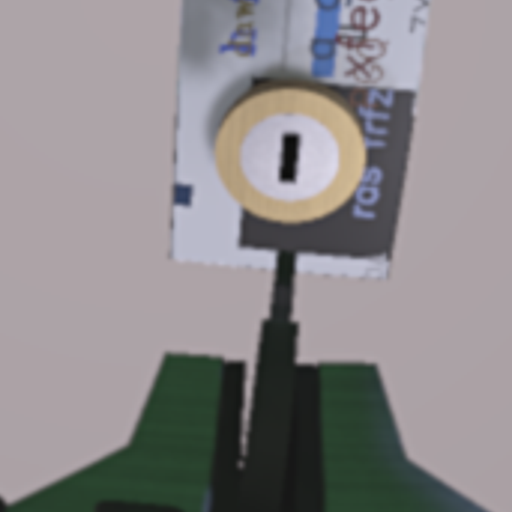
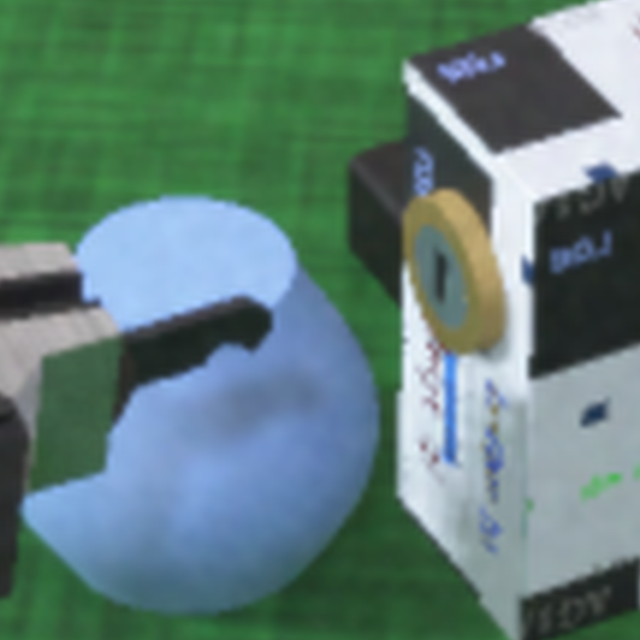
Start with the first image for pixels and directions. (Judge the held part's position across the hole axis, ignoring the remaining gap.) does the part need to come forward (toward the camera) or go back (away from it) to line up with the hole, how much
forward, 1.5 mm
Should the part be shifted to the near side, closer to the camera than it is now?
Yes
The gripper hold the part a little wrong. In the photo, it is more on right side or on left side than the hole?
Right side
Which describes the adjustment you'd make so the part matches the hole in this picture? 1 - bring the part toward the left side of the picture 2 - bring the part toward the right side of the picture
1
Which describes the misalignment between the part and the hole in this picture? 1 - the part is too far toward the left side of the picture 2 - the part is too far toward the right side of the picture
2
